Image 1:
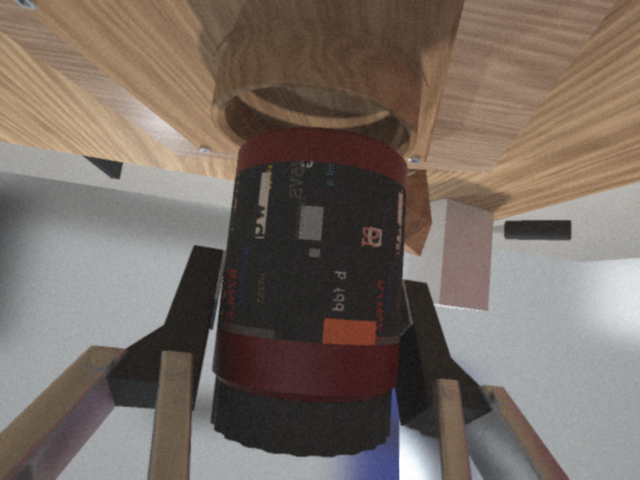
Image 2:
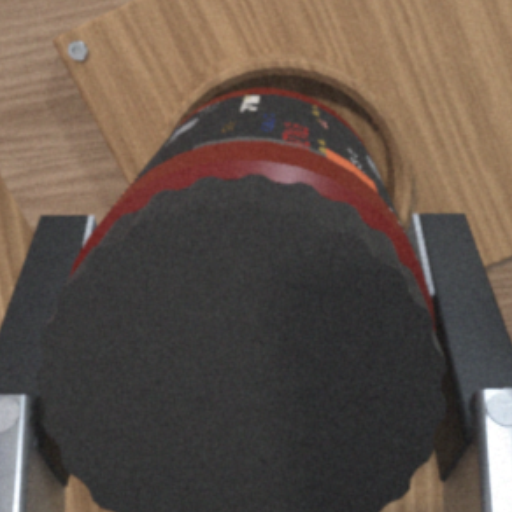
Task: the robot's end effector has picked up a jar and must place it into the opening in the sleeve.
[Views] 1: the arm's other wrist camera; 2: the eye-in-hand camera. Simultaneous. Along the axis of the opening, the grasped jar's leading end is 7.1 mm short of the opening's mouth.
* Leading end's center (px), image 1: (322, 161)
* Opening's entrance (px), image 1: (313, 139)
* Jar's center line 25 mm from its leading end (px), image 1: (316, 236)
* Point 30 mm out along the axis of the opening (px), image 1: (301, 227)
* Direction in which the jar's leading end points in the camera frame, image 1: [0.08, -0.98, 0.15]
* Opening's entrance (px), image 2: (281, 190)
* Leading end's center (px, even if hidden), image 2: (265, 198)
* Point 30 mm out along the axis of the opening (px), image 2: (284, 230)
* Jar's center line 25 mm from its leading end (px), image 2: (260, 236)
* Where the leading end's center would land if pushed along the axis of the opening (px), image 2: (265, 190)
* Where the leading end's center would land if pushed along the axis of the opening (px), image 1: (325, 141)
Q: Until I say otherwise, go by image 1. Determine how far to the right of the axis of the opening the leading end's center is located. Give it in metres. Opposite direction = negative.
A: 0.0040
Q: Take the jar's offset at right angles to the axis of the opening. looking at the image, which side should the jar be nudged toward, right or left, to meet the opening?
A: left
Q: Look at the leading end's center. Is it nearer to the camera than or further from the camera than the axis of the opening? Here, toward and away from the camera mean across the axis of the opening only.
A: Further
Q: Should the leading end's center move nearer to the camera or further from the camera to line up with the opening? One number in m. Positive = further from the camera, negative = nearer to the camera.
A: -0.0008
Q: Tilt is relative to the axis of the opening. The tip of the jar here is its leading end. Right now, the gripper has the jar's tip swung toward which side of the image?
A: Left
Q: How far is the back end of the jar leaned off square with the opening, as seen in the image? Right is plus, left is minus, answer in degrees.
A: 2°
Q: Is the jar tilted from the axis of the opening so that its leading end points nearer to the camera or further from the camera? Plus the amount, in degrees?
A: 1 degree further
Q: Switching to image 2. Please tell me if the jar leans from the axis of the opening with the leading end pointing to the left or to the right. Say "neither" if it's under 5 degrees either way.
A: neither
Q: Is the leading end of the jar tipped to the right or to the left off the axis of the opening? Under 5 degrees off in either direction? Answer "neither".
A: neither
